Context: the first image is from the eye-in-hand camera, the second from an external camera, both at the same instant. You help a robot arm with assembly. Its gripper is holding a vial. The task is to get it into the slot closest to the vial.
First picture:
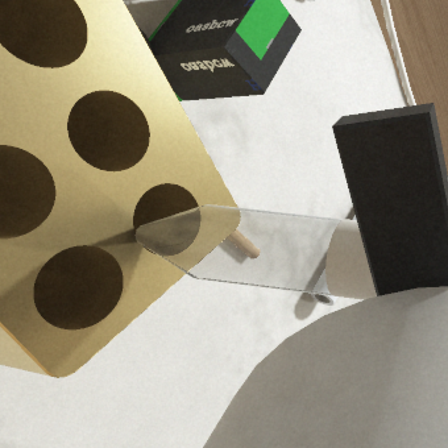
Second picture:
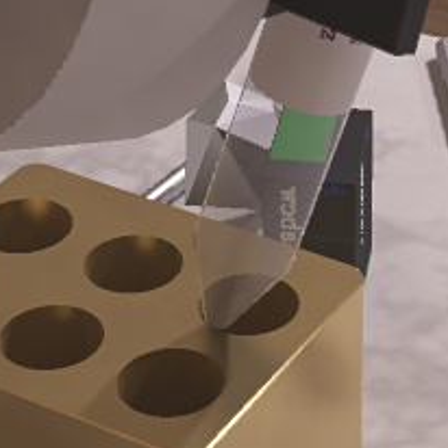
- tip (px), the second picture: (216,321)
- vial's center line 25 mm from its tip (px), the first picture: (225,243)
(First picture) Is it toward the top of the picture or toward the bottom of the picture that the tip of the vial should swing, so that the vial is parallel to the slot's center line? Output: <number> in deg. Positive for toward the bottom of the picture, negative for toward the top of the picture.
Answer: +4
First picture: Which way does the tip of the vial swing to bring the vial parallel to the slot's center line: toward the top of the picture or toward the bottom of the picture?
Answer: down
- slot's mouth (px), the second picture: (248,304)
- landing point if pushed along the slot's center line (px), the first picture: (139,234)
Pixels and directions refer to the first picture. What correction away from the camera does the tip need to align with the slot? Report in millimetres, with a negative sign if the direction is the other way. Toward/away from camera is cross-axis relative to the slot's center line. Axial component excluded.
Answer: +8.6
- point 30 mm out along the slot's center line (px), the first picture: (242,222)
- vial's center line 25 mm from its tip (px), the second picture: (250,226)
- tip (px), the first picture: (142,234)
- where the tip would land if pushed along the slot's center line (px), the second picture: (217,325)
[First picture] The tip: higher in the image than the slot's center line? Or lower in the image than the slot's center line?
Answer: lower
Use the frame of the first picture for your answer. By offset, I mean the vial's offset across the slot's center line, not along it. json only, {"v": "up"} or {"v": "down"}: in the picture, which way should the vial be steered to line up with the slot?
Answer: {"v": "up"}
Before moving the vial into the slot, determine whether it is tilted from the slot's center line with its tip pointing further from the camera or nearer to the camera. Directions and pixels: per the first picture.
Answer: nearer
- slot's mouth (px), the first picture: (168,219)
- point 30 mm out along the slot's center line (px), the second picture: (244,188)
